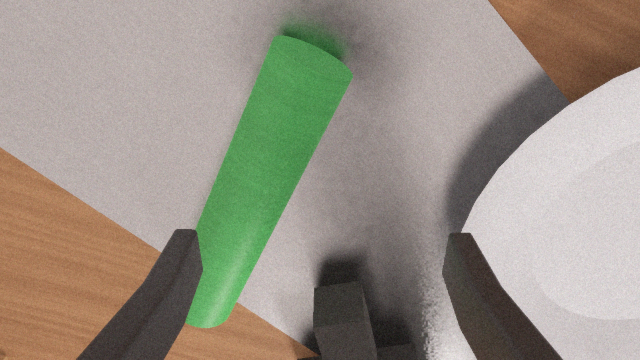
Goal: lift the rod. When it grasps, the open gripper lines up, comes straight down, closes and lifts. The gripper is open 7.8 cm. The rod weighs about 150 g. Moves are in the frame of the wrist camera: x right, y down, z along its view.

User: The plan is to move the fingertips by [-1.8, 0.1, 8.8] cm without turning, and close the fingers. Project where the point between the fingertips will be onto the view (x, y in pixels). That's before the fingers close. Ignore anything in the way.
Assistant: [285, 228]

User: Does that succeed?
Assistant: No.

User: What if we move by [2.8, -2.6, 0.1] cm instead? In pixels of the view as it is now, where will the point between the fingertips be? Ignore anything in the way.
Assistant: [409, 171]

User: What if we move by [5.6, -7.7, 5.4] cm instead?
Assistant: [449, 56]
